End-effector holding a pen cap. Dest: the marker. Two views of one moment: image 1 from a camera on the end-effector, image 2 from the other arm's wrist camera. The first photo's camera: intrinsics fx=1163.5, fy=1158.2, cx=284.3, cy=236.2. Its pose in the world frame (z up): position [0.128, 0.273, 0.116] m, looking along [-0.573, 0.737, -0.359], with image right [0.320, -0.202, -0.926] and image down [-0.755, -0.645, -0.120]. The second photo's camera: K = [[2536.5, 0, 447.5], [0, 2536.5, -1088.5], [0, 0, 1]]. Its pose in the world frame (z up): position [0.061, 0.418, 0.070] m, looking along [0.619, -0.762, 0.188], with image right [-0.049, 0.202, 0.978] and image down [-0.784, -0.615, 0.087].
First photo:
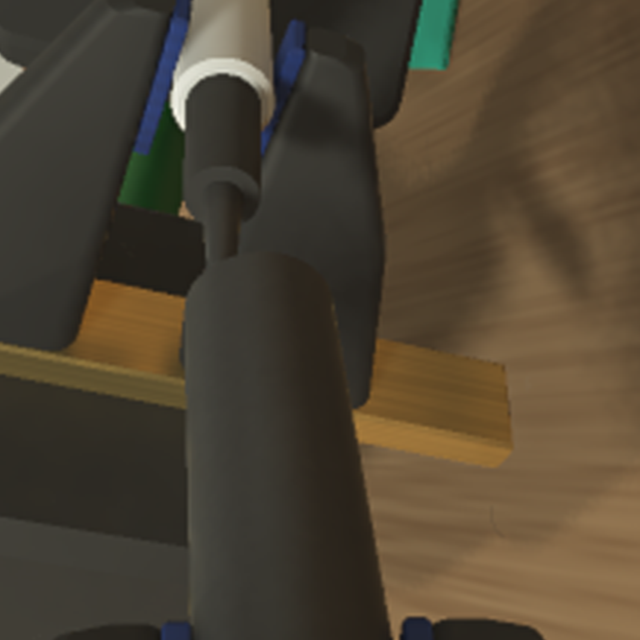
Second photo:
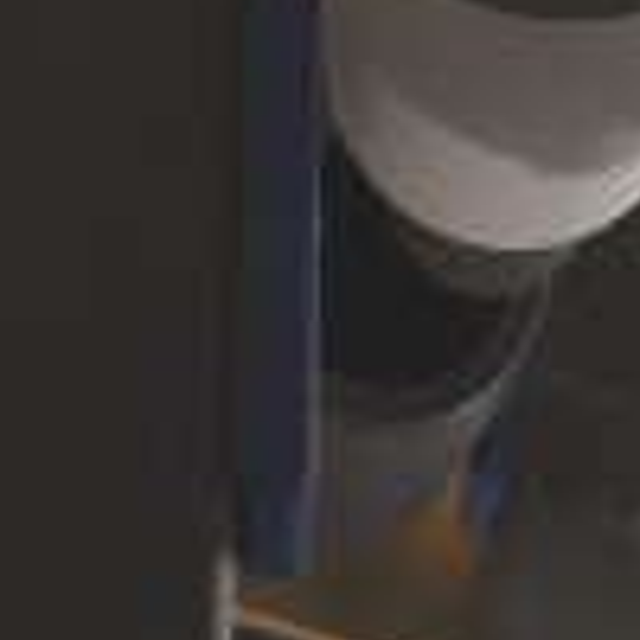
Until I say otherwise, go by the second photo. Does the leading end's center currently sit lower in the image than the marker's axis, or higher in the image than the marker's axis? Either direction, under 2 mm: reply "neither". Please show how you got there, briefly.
Leading end at (393, 248), marker at (477, 244)
Gap along the axis ≈ 3.8 mm
Pushed straight on, it lands at (395, 223)
Its miss has a component of 20.8 px toward the top of the picture
Scale that way ≈ 35.94 px/mm
Offset = 20.8 / 35.94 = 0.6 mm
=> neither
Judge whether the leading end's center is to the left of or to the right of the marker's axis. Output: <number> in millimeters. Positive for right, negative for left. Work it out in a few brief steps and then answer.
Leading end at (393, 248), marker at (477, 244)
Gap along the axis ≈ 3.8 mm
Pushed straight on, it lands at (395, 223)
Its miss has a component of 82.0 px left
Scale that way ≈ 32.45 px/mm
Offset = 82.0 / 32.45 = 2.5 mm
=> -2.5
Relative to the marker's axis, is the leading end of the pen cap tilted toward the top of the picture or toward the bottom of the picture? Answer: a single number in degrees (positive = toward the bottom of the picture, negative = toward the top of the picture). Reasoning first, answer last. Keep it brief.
Leading end at (393, 248)
30 mm back along its center line: (356, 384)
If it were straight, that would be at (387, 399)
The difference has a component of 15.1 px toward the top of the picture
At about 27.71 px/mm, that's 15.1 / 27.71 = 0.5 mm
Its back end leans asin(0.5 / 30) = 1° that way, so its leading end points toward the bottom of the picture
=> 1
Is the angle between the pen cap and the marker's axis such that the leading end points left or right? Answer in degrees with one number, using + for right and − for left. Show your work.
Leading end at (393, 248)
30 mm back along its center line: (356, 384)
If it were straight, that would be at (387, 399)
The difference has a component of 30.5 px left
At about 24.18 px/mm, that's 30.5 / 24.18 = 1.3 mm
Its back end leans asin(1.3 / 30) = 2° that way, so its leading end points right
=> 2
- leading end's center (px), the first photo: (258, 307)
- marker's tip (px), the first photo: (221, 271)
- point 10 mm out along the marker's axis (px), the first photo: (220, 369)
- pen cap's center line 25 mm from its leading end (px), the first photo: (289, 619)
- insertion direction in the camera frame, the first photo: [-0.04, -0.61, 0.79]
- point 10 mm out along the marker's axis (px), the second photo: (466, 306)
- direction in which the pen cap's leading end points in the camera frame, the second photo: [0.07, -0.61, -0.79]
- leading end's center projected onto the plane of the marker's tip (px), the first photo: (257, 272)
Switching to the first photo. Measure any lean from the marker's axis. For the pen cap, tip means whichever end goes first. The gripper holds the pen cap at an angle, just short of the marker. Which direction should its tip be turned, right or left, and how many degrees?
Right, 3 degrees
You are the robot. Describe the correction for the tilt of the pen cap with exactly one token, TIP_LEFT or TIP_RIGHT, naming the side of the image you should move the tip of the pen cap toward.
TIP_RIGHT
